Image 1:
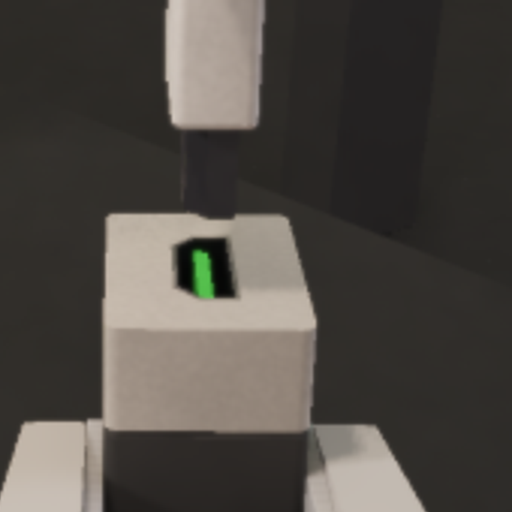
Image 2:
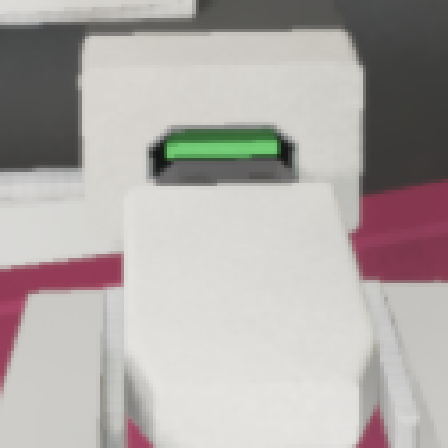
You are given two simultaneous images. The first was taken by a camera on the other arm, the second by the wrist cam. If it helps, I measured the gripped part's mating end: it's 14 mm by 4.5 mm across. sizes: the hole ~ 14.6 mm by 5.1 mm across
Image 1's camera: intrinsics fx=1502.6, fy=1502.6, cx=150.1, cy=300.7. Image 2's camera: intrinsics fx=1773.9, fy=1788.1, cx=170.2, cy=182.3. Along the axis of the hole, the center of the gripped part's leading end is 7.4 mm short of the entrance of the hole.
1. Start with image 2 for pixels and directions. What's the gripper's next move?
It's lined up and straight, so guide it straight in.
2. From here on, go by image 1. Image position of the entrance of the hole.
(203, 266)
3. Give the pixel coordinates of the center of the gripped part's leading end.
(206, 193)
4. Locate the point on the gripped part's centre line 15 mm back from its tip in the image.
(211, 33)
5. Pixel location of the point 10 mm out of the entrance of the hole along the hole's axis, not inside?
(207, 166)
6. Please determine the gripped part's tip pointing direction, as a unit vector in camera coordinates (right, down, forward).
[-0.02, 0.91, 0.41]
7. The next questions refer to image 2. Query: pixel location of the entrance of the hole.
(222, 152)
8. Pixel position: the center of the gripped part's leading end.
(225, 181)
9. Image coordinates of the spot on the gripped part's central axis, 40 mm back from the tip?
(252, 386)
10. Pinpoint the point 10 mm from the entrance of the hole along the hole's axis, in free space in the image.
(227, 191)
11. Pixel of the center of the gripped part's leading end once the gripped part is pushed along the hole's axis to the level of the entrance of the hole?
(222, 152)
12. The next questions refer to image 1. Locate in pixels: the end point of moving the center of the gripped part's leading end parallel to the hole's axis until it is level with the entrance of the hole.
(203, 266)
